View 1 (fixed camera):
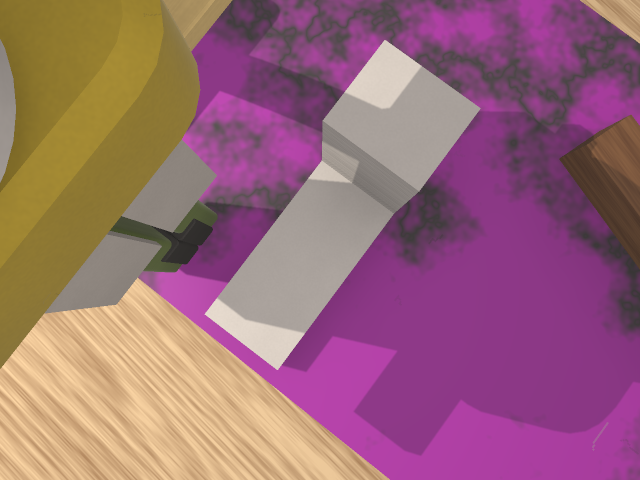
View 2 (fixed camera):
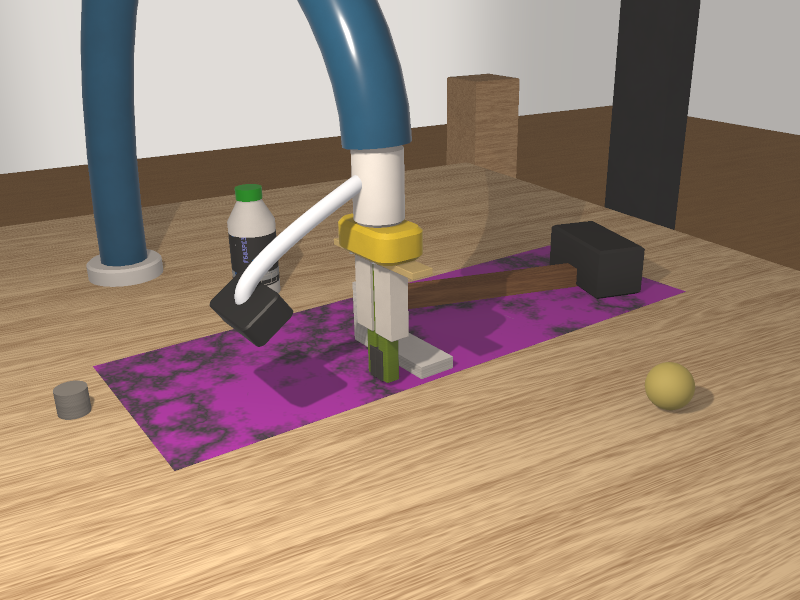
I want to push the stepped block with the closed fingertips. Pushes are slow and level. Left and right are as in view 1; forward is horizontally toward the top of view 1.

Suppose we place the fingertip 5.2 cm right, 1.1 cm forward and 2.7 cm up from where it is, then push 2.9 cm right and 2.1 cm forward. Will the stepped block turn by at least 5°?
Yes.
